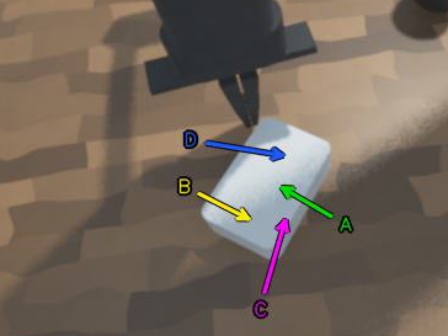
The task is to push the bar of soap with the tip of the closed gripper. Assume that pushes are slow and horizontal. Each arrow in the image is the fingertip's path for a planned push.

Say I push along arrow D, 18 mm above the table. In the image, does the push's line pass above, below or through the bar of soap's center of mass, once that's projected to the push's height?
Above it

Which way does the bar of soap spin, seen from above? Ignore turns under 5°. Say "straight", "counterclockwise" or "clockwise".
clockwise
